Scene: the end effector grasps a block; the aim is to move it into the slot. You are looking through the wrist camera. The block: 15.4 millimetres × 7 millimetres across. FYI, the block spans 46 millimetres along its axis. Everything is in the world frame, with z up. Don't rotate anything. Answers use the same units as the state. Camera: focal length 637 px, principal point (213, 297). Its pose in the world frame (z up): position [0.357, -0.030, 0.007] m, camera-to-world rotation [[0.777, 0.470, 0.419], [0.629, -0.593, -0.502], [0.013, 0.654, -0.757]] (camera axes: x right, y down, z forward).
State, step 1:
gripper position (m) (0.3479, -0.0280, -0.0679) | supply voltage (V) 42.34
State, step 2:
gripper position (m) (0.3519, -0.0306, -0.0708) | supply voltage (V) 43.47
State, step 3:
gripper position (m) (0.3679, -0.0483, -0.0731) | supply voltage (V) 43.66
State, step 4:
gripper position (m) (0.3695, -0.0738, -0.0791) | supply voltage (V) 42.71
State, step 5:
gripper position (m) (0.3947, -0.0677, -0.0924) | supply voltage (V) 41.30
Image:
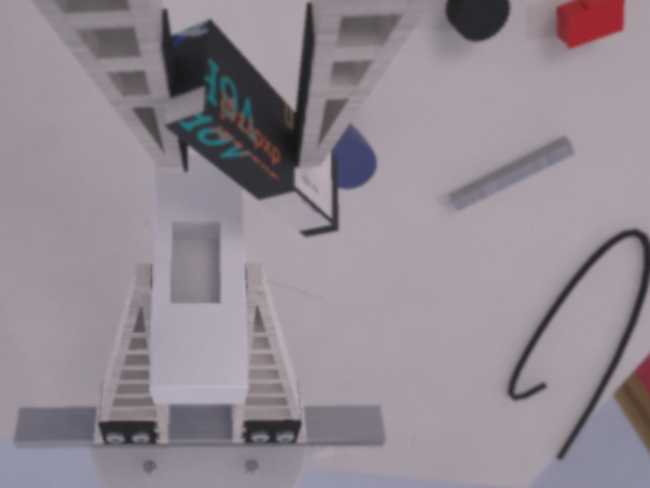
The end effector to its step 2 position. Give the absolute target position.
(0.3519, -0.0306, -0.0708)
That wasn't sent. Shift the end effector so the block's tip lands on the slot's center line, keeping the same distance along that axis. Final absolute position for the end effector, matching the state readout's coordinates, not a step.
(0.3769, -0.0858, -0.0866)
